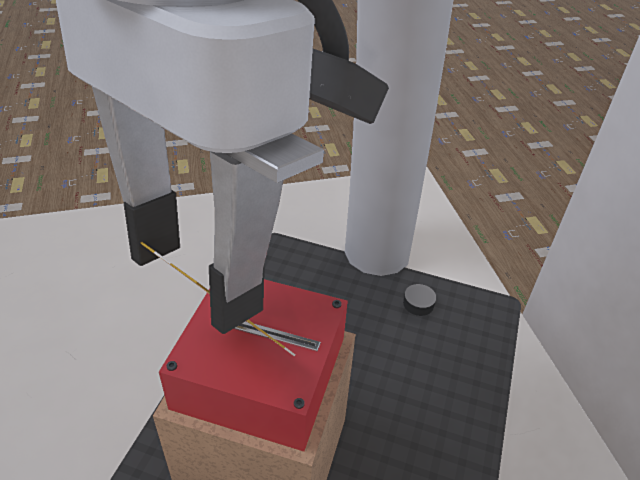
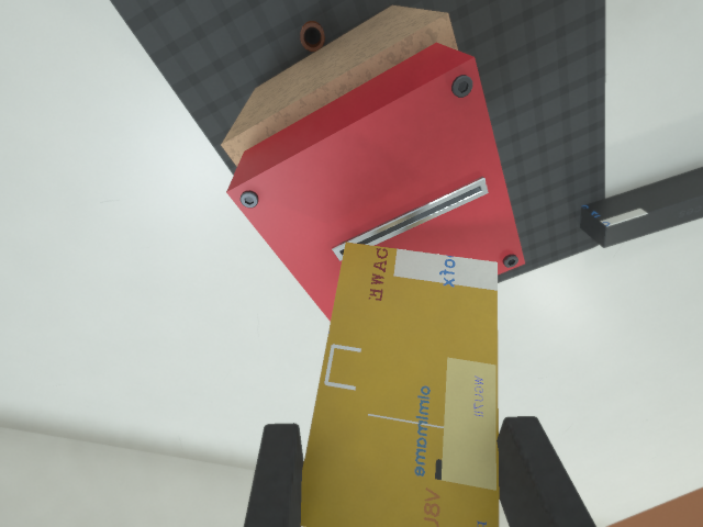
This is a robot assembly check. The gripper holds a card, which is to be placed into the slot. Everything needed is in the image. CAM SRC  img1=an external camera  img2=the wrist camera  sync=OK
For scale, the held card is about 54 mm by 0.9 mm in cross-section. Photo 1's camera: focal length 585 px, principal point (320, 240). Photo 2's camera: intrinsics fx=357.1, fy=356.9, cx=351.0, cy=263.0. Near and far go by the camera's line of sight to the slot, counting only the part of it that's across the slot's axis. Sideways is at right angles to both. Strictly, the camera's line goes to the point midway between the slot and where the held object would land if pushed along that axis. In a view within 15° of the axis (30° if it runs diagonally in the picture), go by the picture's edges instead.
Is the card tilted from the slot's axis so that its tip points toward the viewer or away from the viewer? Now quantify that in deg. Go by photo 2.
toward, 22°

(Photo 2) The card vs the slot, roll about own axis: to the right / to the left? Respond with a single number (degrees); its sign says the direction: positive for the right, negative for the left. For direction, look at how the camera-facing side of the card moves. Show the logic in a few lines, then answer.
Across its tip, its midline runs from (349, 242) to (492, 261)
Matched to the slot, that would run from (356, 257) to (496, 246)
So it's rolled about 27° to the right
Answer: 27

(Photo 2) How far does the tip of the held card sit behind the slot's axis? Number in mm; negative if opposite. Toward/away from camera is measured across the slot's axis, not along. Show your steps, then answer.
Photo 2: tip at (419, 252), slot at (407, 222)
Photo 1: tip at (264, 333), slot at (270, 332)
Let g be the gap along the axis, d the offset away from photo 2's camera, and s the offset to the right in photo 2
s ≈ -0.1 mm
In photo 2 it looks 11.4 mm out along the axis: 0.55 g + 0.83 d = 11.4
In photo 1 it looks -0.5 mm out along the axis: 0.62 g - 0.72 d - 0.32 s = -0.5
Solving: g = 8.5 mm, d = 8.1 mm
Answer: 8.1

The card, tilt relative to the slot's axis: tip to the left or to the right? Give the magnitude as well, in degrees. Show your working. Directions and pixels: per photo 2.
Tip at (419, 252)
50 mm back along its center line: (406, 399)
If it were straight, that would be at (468, 368)
The difference has a component of 74.6 px to the left
At about 3.65 px/mm, that's 74.6 / 3.65 = 20.4 mm
Its rear end leans asin(20.4 / 50) = 24° that way, so its tip points to the right
Answer: right, 24°
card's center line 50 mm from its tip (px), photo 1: (212, 294)
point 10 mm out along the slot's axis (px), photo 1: (270, 321)
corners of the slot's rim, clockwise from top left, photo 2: (340, 251), (479, 186), (481, 191), (342, 255)
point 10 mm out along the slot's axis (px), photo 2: (414, 237)
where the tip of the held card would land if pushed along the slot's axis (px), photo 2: (414, 239)
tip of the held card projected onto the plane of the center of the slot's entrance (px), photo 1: (265, 342)
